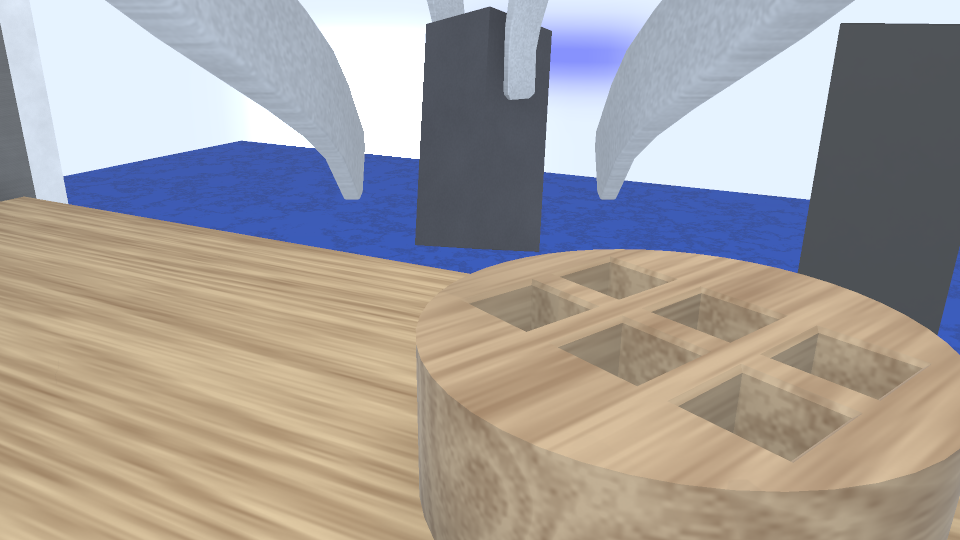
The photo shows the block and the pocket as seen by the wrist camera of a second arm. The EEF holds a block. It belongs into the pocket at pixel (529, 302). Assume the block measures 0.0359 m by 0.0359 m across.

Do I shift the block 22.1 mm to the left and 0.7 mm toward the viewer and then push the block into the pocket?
No. That move goes the wrong way. Swing the block's top 18 deg toward the viewer, pivoting on its tip. Twist it 5 deg clockwise, as seen from its top. Move the block 22.1 mm to the right and 0.7 mm toward the viewer. Then push it straight in.
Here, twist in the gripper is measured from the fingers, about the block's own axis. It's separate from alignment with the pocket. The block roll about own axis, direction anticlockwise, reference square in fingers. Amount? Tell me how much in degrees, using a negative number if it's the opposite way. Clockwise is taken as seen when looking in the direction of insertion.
+4
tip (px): (477, 248)
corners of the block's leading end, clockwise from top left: (414, 245), (477, 248), (539, 251), (476, 249)
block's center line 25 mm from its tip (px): (480, 187)
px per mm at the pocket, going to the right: 2.4
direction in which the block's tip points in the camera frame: [-0.05, 1.00, 0.04]
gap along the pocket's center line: 23.1 mm
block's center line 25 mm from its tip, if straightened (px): (477, 188)
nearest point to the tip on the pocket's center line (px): (531, 250)
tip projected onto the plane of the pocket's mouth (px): (476, 301)
